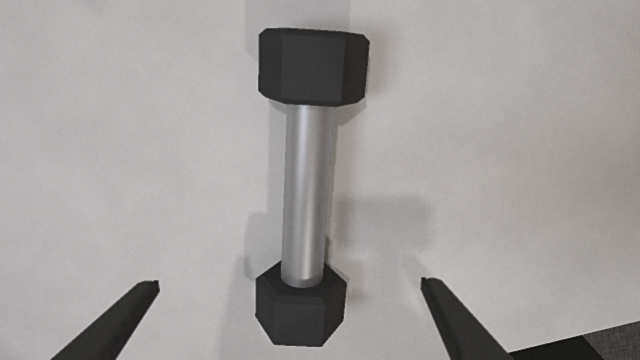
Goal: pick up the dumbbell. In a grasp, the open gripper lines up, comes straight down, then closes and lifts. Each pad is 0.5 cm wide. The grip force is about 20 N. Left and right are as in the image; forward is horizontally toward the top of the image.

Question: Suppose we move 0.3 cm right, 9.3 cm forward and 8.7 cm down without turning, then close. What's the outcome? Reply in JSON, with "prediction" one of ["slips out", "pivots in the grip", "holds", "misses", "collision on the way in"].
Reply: {"prediction": "misses"}

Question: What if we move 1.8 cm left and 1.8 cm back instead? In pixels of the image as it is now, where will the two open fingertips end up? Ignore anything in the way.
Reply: (114, 330) and (364, 328)

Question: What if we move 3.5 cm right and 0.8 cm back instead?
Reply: (266, 306) and (521, 303)

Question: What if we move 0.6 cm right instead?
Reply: (176, 285) and (437, 282)

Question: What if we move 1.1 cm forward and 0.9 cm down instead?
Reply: (166, 241) and (416, 239)

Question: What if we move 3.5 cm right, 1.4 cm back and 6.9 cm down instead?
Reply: (284, 232) and (454, 231)

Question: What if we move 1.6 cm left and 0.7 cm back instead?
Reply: (114, 304) and (370, 301)

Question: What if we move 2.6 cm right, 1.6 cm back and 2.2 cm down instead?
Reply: (253, 288) and (470, 286)
